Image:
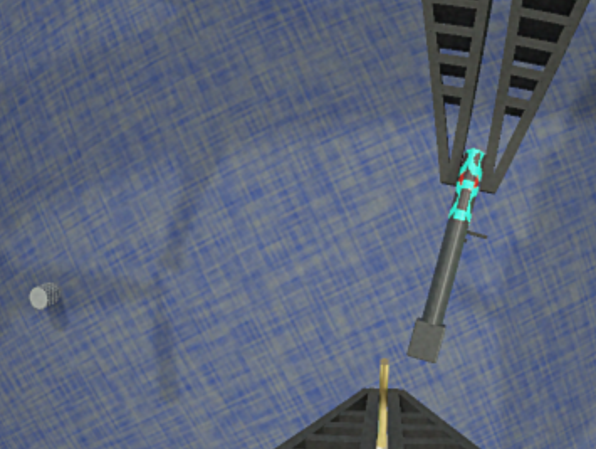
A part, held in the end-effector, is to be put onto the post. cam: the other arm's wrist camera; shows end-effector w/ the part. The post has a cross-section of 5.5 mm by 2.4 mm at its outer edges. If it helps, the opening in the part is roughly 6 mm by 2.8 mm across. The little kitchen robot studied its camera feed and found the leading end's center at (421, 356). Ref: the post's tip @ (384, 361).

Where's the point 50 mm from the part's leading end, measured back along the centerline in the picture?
(469, 178)
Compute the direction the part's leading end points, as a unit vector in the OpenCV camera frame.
[-0.26, 0.96, 0.07]
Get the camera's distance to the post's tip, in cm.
13.8 cm
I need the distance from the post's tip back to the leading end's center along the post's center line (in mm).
2.3 mm
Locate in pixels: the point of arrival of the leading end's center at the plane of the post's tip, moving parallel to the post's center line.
(421, 364)
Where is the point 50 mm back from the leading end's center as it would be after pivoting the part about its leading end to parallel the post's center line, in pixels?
(429, 168)
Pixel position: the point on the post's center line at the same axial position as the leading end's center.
(384, 354)
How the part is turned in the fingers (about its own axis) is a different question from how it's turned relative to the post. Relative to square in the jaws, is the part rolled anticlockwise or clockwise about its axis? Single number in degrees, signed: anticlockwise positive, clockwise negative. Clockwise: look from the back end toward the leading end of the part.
3
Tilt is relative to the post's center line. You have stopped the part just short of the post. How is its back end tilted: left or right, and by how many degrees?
Right, 13°
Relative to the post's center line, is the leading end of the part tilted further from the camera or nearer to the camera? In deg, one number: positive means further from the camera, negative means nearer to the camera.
-11
